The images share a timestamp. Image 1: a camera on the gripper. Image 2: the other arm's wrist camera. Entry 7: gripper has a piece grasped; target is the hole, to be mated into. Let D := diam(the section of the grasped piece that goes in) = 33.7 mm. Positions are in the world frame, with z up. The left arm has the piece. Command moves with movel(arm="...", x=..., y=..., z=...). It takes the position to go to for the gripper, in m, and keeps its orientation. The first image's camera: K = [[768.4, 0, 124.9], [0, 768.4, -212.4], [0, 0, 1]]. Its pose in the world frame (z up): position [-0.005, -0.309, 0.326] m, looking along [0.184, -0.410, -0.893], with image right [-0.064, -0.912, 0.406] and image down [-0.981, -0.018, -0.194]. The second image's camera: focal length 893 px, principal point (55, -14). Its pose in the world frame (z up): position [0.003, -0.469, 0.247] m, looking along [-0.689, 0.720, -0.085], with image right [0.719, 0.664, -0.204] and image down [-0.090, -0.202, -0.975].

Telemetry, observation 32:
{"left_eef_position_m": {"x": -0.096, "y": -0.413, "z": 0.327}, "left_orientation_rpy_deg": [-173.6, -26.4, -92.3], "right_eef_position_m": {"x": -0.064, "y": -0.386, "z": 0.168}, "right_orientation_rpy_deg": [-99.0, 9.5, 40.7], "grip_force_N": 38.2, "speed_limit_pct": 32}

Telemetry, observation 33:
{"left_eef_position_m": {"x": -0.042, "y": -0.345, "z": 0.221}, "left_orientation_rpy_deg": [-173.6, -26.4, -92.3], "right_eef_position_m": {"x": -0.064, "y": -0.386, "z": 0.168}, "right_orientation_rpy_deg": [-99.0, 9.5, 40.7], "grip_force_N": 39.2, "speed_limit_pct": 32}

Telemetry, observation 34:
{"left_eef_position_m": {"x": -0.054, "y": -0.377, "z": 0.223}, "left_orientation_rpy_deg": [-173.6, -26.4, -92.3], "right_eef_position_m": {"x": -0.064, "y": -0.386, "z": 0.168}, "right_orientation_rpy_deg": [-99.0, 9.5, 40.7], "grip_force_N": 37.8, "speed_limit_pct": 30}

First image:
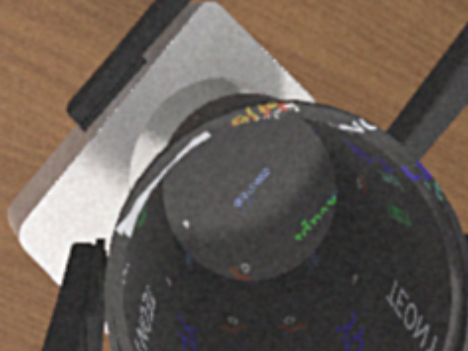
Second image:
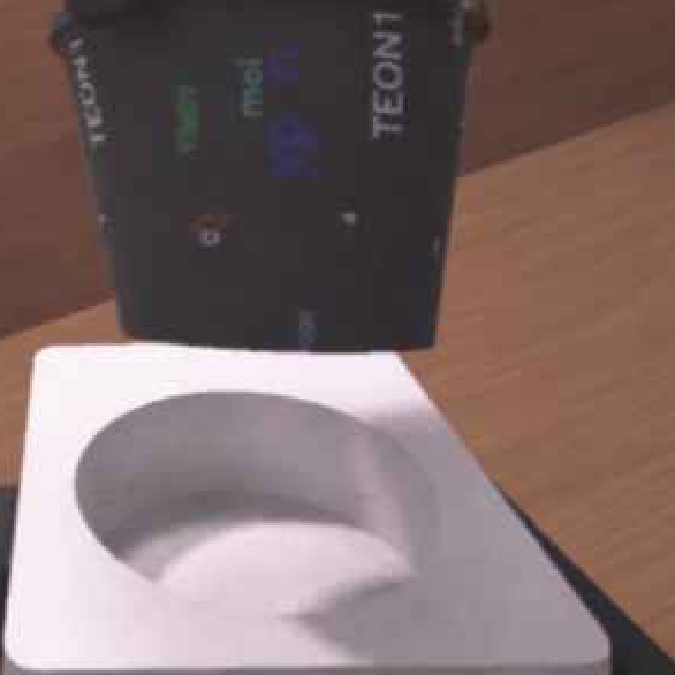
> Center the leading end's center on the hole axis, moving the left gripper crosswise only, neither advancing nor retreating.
movel(arm="left", x=-0.056, y=-0.379, z=0.223)
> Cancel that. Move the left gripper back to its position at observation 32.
movel(arm="left", x=-0.096, y=-0.413, z=0.327)
